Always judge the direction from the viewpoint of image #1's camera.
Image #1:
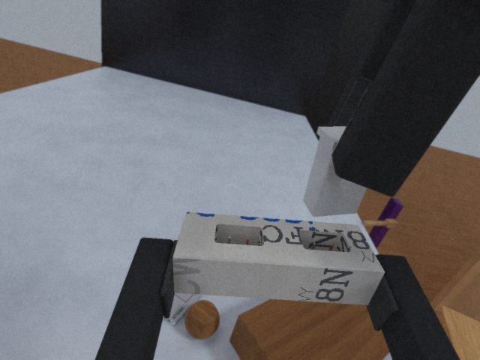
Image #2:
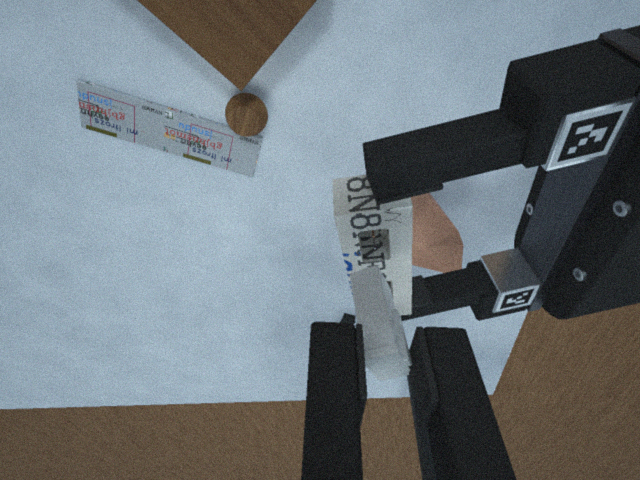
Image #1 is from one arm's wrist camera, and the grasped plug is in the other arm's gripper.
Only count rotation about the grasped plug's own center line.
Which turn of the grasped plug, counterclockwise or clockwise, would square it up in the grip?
clockwise
